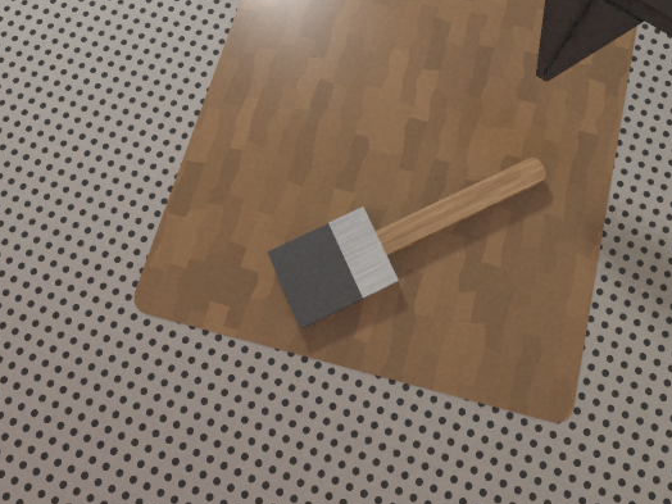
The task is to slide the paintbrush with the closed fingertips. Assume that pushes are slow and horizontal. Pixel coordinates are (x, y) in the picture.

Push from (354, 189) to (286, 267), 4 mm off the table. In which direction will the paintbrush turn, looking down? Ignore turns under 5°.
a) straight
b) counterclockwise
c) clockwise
b
